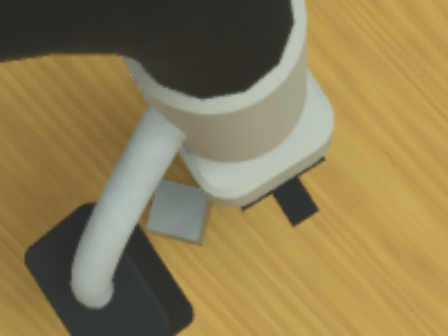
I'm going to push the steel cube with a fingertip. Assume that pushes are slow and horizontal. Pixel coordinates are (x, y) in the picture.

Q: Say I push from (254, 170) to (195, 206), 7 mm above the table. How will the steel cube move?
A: It slides along with almost no turn.
